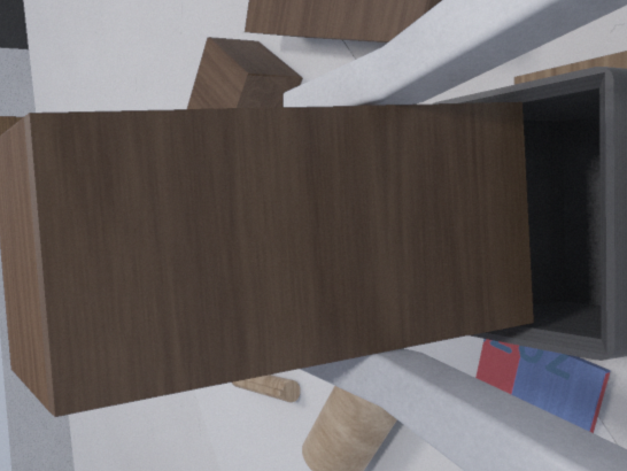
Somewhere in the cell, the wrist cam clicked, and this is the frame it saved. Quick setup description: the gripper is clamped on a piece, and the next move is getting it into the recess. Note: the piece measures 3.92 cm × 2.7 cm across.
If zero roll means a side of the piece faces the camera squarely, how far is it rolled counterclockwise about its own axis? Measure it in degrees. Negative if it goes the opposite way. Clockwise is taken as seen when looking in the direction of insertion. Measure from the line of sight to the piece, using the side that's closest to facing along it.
-4

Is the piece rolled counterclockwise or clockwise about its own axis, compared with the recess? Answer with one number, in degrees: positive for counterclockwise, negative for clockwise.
0

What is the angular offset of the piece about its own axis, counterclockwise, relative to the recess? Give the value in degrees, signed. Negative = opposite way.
0

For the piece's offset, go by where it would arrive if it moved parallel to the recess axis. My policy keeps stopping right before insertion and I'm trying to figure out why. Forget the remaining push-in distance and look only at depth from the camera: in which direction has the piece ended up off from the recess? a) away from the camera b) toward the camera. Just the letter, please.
a

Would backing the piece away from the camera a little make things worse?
Yes
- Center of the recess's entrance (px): [506, 215]
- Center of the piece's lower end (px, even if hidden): [462, 214]
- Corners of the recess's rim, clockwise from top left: [438, 117], [591, 87], [593, 340], [441, 315]
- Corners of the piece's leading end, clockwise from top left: [404, 128], [521, 105], [532, 318], [415, 302]
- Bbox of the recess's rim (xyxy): [438, 87, 593, 340]
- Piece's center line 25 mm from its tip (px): [362, 225]
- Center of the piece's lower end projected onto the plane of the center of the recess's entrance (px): [466, 214]
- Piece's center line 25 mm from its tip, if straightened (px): [362, 218]
